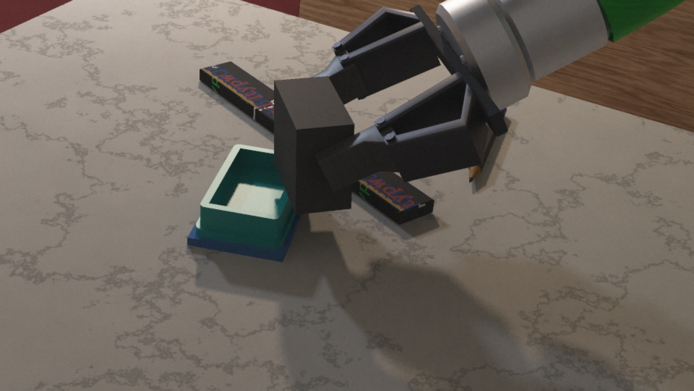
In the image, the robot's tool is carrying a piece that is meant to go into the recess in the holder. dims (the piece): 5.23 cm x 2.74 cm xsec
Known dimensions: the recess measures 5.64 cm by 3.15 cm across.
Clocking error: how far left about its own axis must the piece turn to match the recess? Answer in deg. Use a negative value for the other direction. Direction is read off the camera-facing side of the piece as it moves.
25
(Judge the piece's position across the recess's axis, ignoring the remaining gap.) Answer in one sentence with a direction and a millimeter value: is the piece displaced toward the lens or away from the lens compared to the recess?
It is displaced 3.3 mm toward the lens.
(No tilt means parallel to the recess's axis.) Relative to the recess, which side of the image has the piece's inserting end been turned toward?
Right
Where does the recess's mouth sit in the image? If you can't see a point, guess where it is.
(255, 179)
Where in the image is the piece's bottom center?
(311, 184)
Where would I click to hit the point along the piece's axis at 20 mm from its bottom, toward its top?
(311, 149)
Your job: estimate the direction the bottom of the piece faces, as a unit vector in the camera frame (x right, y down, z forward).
[-0.03, 0.86, 0.51]
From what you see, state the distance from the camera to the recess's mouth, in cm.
56.9 cm
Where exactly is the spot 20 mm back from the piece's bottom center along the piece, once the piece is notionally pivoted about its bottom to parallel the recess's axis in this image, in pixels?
(314, 149)
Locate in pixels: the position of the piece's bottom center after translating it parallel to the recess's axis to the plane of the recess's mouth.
(311, 186)
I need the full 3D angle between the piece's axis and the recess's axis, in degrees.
3°
